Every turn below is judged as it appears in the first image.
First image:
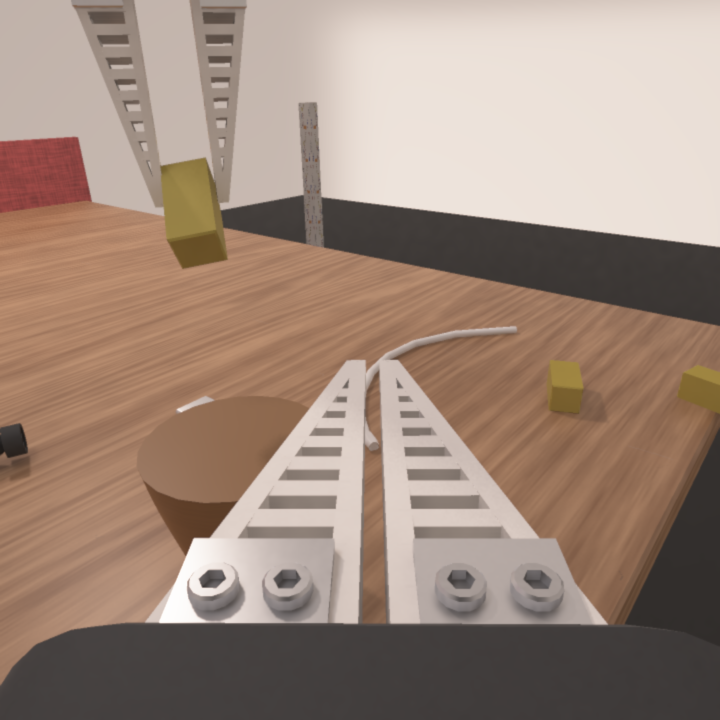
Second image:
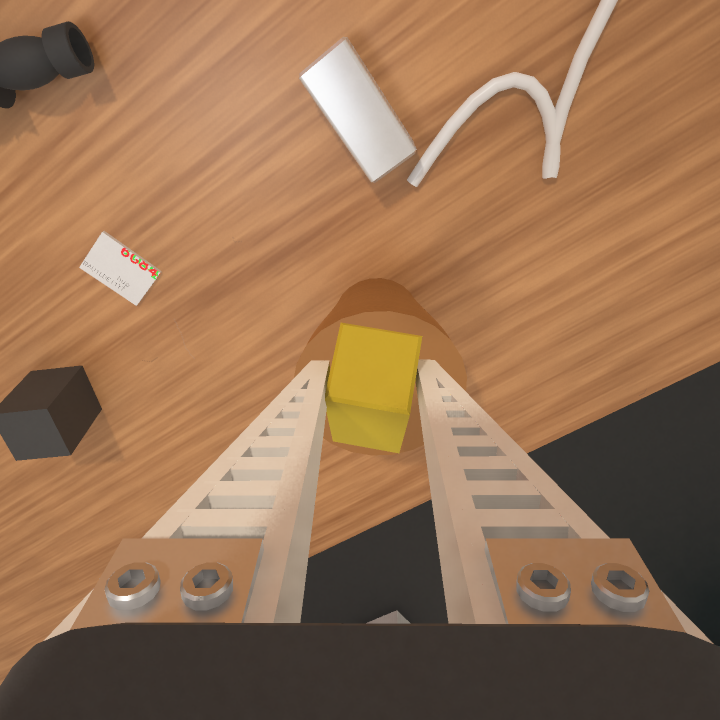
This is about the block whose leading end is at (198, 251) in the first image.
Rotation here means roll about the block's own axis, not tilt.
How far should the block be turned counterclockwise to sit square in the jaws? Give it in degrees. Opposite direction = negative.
-10
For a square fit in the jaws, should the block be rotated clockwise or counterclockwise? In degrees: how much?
10 degrees clockwise
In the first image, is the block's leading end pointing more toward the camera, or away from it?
toward
